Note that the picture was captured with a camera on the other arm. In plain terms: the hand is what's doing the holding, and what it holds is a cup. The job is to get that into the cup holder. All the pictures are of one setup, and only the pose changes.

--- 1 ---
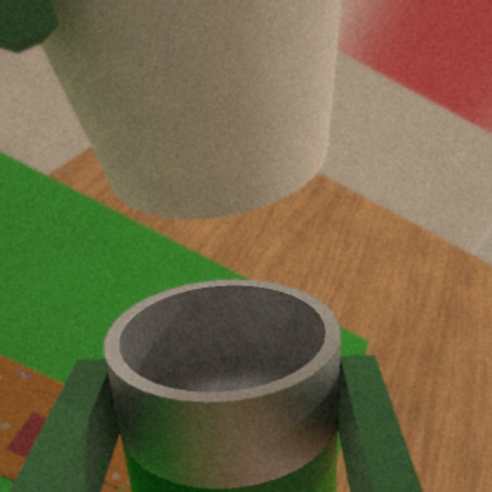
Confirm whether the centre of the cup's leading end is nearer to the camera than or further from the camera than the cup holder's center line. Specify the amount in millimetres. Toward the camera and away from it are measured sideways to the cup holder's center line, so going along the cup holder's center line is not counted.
Further, 2.1 mm
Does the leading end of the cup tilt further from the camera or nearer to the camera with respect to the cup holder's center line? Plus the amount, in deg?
Further, 10°
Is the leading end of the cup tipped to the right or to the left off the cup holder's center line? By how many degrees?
Right, 6°
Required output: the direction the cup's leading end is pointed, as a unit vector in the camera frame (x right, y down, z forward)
[0.12, 0.72, 0.69]
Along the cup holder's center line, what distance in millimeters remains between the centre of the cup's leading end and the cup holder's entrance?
30.4 mm

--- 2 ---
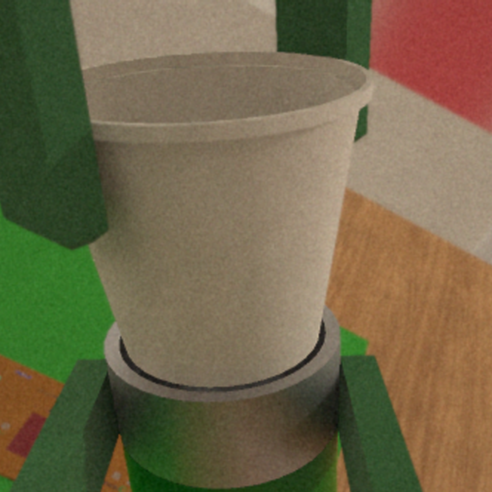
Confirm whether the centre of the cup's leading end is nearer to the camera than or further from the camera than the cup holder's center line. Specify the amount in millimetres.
0.0 mm
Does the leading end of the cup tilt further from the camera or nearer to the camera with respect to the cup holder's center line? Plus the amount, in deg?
0°
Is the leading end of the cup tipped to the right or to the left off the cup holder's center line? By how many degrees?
0°
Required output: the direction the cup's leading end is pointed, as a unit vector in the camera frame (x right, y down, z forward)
[0.04, 0.84, 0.54]
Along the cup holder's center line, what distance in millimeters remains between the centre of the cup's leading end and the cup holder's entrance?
0.2 mm

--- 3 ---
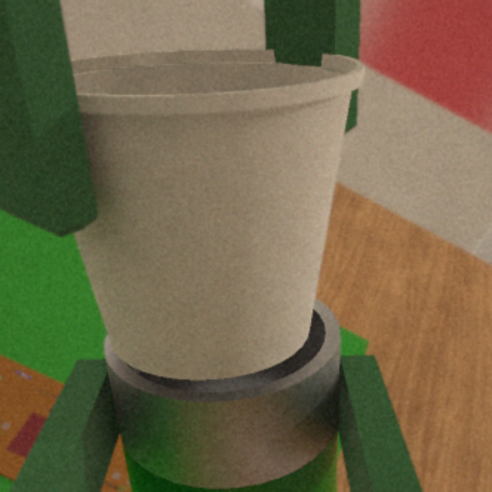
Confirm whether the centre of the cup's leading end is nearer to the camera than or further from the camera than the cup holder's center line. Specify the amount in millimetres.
Nearer, 1.8 mm
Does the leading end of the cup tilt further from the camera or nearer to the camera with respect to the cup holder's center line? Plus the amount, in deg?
Nearer, 3°
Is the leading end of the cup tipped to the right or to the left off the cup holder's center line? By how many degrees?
Left, 1°
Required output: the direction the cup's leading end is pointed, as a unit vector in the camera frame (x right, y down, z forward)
[0.02, 0.87, 0.49]
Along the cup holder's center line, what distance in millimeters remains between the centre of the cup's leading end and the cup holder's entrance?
2.0 mm

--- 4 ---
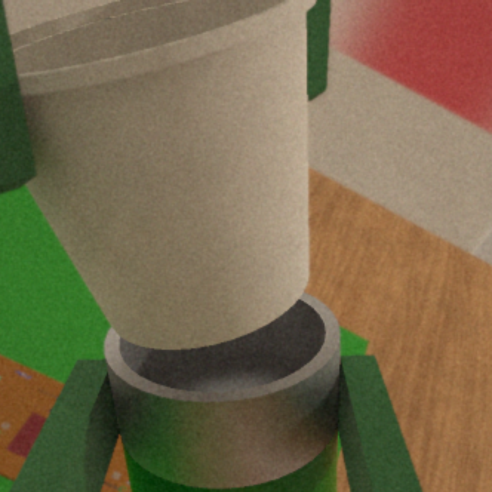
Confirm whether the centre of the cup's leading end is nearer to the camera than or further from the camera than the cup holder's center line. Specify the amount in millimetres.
Nearer, 1.6 mm
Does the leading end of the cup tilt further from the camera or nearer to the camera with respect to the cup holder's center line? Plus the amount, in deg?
Further, 2°
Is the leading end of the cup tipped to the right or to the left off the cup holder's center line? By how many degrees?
Right, 9°
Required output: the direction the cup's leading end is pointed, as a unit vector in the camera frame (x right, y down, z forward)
[0.19, 0.80, 0.57]
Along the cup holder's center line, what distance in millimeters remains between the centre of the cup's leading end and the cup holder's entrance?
9.6 mm

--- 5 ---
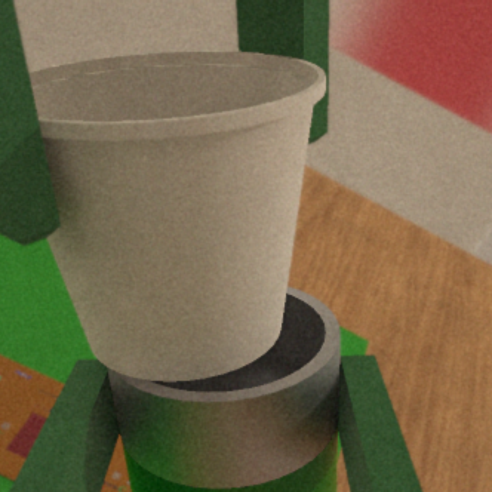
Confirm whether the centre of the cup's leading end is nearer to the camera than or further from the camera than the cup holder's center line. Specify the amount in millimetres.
Further, 2.8 mm
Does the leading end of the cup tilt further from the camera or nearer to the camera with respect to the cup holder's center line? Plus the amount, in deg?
0°
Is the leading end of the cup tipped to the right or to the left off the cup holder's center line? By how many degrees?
0°
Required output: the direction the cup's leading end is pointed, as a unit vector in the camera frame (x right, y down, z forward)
[0.04, 0.84, 0.54]
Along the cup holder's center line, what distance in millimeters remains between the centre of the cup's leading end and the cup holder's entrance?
0.2 mm

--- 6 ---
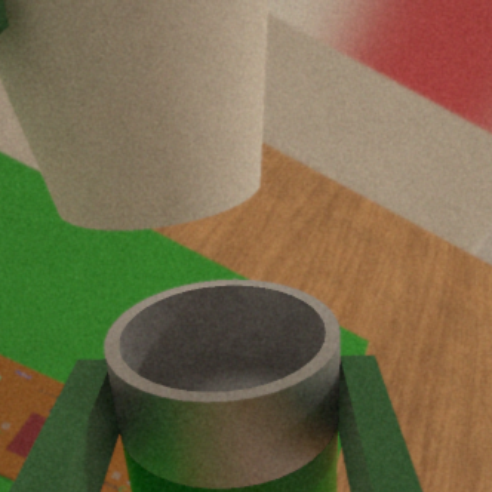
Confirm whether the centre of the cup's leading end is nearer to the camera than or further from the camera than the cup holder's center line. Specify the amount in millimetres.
Further, 9.5 mm
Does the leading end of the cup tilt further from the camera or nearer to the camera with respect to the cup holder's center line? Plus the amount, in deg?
Nearer, 2°
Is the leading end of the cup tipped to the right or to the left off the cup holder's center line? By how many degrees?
Right, 3°
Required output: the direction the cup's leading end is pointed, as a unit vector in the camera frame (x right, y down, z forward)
[0.10, 0.85, 0.52]
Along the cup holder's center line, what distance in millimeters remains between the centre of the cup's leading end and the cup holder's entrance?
23.1 mm
